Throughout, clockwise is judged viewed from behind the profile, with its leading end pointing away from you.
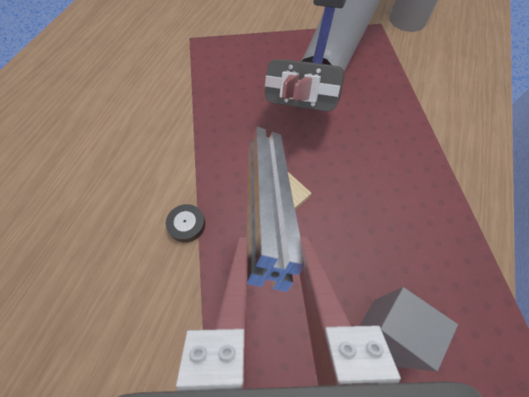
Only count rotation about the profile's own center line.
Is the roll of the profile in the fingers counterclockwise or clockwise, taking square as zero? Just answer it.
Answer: Clockwise
